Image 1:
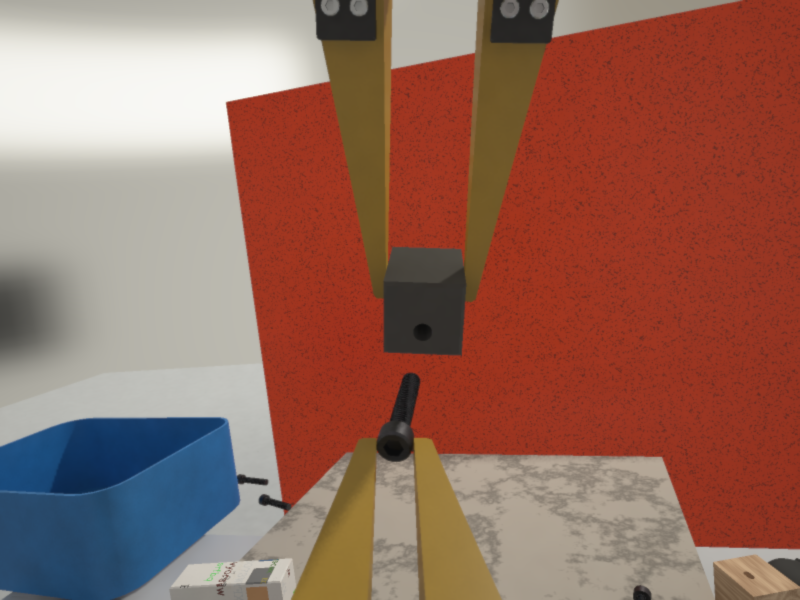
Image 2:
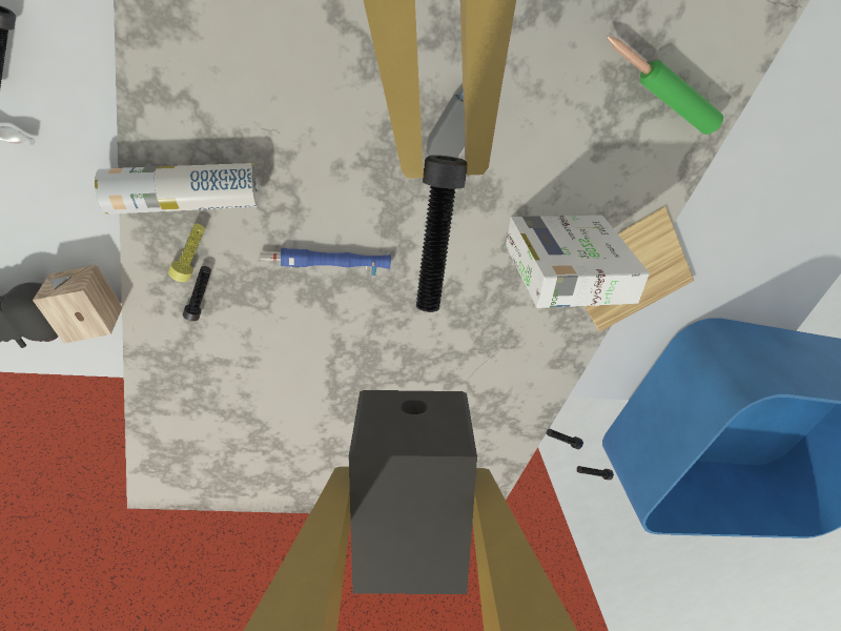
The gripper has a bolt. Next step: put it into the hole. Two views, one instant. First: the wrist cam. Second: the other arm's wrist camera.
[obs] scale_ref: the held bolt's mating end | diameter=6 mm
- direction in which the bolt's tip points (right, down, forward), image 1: [0.14, -0.35, 0.93]
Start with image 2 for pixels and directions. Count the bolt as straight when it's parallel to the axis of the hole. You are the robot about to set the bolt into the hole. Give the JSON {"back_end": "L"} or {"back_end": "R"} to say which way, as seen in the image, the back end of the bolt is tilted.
{"back_end": "R"}
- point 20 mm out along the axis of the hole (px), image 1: (421, 359)
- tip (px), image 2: (427, 307)
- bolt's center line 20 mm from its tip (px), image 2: (438, 226)
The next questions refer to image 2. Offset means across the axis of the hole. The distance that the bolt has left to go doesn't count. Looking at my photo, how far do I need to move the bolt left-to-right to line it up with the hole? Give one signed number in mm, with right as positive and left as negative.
-2.7 mm
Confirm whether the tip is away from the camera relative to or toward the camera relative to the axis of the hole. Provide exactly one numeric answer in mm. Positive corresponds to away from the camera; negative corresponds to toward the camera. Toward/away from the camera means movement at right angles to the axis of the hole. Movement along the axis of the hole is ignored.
4.9
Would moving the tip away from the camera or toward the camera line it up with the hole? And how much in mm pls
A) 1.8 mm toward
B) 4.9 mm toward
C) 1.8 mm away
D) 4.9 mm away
B
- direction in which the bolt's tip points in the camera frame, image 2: [-0.12, 0.91, 0.40]
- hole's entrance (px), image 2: (414, 407)
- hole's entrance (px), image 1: (422, 332)
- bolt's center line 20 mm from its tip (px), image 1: (402, 415)
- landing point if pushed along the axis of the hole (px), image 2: (424, 397)
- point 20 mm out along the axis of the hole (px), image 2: (415, 333)
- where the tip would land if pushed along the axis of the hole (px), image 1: (414, 344)
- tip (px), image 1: (411, 380)
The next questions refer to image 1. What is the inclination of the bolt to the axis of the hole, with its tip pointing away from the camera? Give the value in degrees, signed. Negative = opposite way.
1
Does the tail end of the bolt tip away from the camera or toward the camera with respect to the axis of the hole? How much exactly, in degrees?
toward, 1°
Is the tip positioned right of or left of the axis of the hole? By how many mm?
left, 2.6 mm
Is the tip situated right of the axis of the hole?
no
